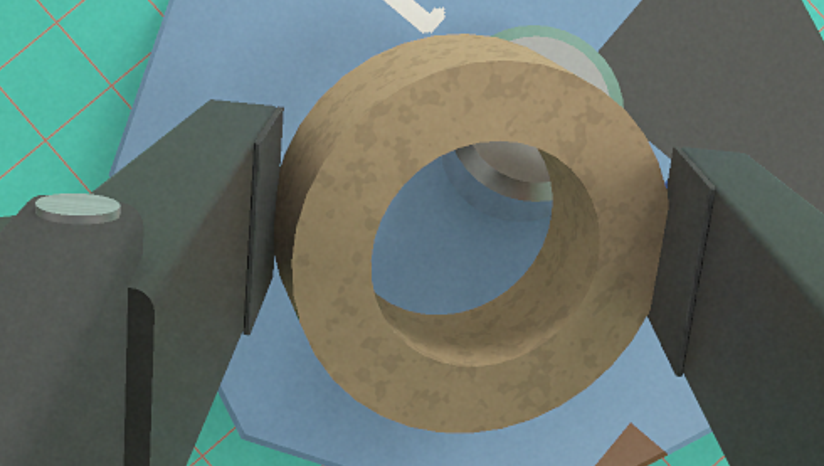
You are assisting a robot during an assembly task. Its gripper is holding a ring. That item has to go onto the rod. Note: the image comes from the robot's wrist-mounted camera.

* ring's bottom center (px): (449, 214)
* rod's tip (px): (537, 109)
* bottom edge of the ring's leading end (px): (426, 376)
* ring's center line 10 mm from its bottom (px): (478, 247)
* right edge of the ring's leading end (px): (616, 201)
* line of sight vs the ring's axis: 24.9°
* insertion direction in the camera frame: [-0.03, 0.08, 1.00]
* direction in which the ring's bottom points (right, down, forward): [-0.26, -0.37, 0.89]
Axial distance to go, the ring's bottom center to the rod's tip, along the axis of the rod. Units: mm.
Unclear from nearly end-on: about 1 to 17 mm. A side view would help.
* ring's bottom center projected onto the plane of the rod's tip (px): (443, 230)
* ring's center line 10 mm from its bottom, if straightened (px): (455, 199)
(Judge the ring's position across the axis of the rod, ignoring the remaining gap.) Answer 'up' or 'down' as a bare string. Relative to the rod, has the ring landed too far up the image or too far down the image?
down
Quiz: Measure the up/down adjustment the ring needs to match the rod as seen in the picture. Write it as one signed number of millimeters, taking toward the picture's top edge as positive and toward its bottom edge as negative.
+14.1 mm
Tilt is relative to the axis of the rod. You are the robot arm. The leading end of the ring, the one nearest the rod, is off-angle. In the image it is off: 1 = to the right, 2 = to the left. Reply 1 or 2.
2
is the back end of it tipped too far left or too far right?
right
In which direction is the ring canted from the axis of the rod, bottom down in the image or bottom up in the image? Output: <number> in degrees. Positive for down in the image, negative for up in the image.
-26.3
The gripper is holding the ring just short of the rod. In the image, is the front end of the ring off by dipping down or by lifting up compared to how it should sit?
up
